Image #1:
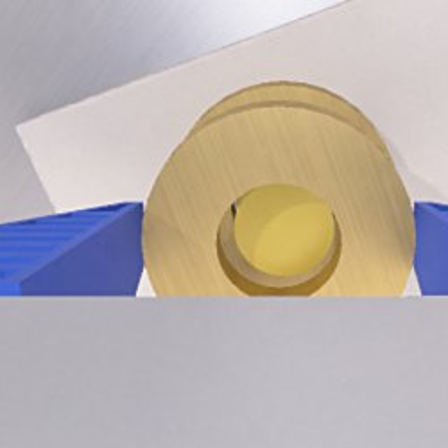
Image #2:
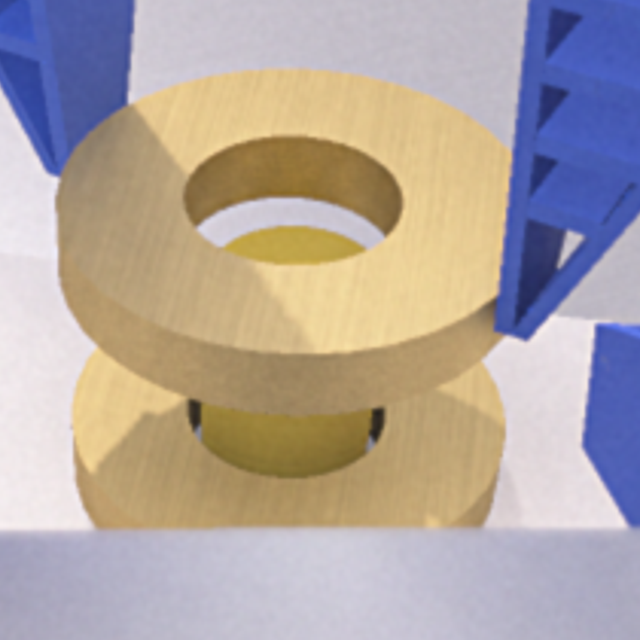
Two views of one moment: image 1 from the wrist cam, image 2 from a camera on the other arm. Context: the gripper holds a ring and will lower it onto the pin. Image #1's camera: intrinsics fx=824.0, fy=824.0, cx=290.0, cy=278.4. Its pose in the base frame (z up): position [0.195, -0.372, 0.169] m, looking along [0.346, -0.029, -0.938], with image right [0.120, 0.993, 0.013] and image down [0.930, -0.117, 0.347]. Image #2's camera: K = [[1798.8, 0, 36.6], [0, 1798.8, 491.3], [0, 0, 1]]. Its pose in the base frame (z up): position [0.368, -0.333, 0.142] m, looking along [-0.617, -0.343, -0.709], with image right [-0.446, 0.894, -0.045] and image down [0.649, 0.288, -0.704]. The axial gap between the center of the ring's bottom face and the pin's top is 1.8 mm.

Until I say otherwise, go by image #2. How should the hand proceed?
It's lined up and straight, so slide it straight on.
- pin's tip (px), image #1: (284, 229)
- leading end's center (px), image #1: (279, 231)
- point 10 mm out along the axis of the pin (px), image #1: (284, 247)
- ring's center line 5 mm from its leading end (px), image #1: (279, 240)
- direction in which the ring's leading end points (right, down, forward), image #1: [-0.01, -0.35, 0.94]
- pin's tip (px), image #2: (295, 279)
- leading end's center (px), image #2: (288, 260)
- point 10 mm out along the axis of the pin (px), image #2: (301, 194)
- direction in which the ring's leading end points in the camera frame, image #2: [0.04, 0.70, 0.71]
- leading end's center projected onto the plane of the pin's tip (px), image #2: (287, 276)
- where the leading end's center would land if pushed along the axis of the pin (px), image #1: (279, 228)
